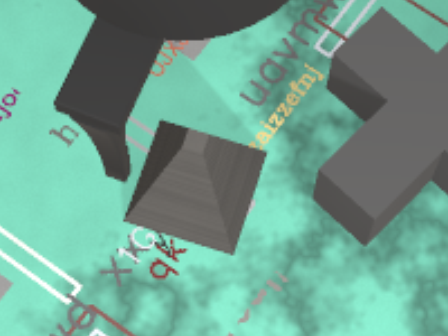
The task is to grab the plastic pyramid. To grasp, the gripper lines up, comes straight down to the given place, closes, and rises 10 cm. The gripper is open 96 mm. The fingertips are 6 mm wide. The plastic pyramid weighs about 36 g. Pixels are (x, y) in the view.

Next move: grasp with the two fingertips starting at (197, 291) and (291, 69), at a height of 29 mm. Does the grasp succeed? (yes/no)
no
